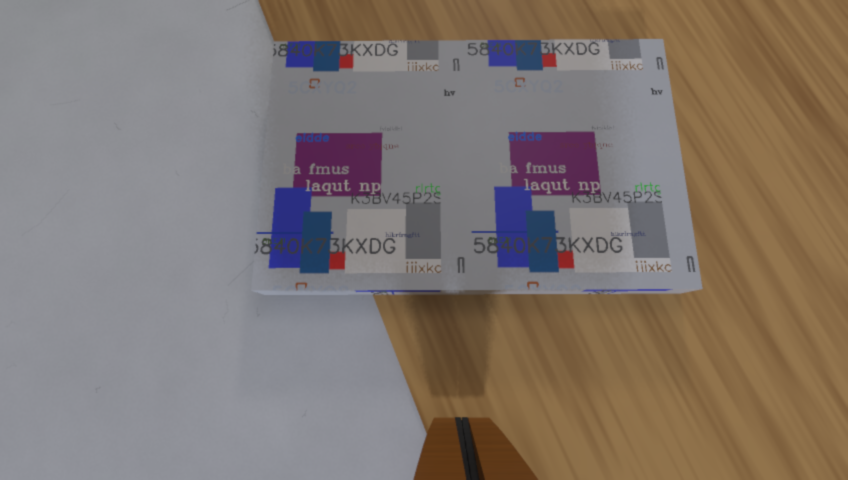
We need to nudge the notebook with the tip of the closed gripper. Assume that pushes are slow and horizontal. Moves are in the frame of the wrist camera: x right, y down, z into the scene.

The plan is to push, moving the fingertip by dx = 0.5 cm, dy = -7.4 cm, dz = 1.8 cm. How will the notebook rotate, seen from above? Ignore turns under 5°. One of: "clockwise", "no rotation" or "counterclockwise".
no rotation

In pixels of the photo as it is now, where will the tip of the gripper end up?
(471, 177)

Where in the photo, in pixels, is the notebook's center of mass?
(470, 163)

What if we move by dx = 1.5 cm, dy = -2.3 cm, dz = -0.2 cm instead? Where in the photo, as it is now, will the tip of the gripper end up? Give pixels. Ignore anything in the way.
(513, 348)
